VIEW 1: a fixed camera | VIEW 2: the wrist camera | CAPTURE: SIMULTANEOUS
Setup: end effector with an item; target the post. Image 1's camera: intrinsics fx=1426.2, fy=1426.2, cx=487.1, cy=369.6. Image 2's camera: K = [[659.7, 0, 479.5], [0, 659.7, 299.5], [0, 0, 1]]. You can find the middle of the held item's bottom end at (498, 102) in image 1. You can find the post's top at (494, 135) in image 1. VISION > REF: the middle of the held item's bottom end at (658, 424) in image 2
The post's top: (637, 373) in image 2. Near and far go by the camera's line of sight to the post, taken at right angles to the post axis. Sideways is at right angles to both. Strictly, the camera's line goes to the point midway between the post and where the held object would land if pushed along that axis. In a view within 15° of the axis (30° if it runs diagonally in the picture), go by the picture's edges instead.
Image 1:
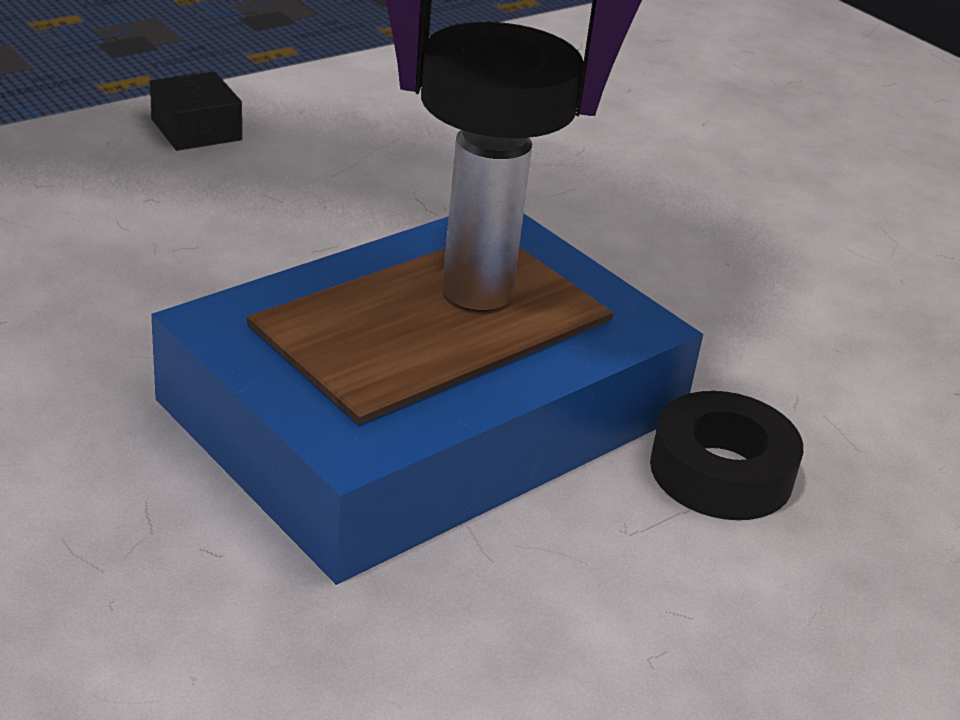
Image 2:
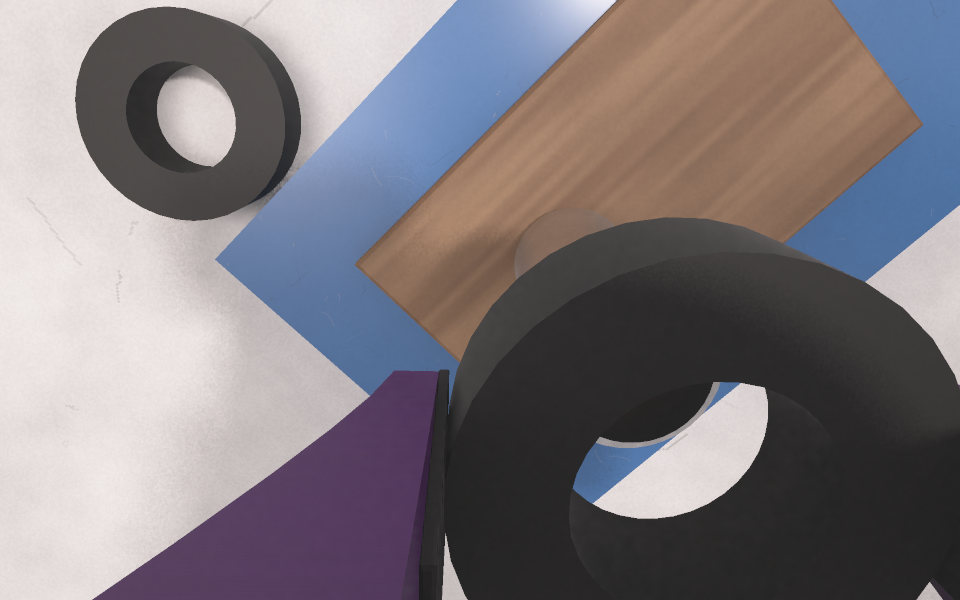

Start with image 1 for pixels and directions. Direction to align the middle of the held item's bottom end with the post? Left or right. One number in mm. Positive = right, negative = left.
-0.1
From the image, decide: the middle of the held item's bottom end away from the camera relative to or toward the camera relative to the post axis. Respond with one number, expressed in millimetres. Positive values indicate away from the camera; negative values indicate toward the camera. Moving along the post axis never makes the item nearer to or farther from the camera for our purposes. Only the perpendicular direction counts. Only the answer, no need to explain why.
+2.0
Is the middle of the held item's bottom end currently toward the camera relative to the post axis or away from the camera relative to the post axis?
away
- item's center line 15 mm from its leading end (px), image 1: (503, 59)
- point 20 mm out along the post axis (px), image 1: (501, 79)
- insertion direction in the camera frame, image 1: [-0.10, 0.80, 0.59]
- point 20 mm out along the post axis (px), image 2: (683, 448)
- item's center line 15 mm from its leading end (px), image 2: (699, 496)
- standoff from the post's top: 11.0 mm
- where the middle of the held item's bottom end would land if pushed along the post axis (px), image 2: (636, 386)
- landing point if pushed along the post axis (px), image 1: (495, 132)
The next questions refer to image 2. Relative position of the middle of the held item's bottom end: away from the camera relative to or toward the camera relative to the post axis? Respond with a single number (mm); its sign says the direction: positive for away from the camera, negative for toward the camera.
+1.7
